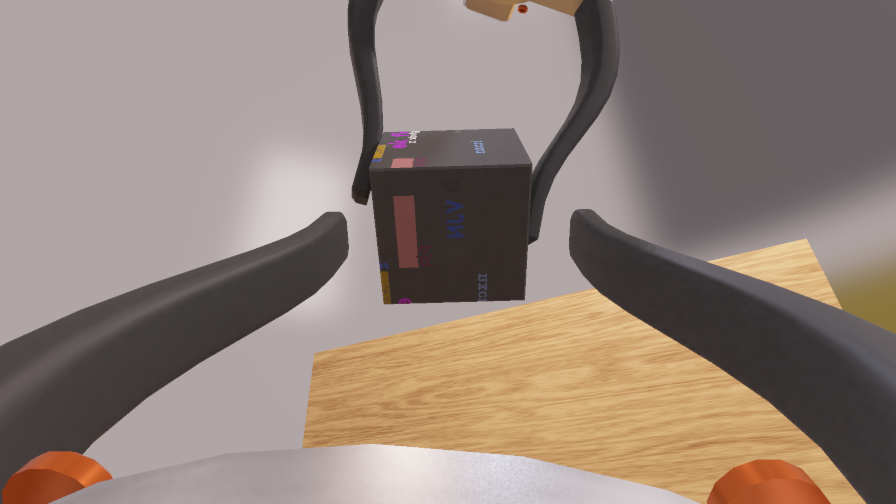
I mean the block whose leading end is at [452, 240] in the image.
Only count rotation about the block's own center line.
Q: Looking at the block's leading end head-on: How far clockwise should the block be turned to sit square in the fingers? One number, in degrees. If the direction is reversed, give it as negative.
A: 18
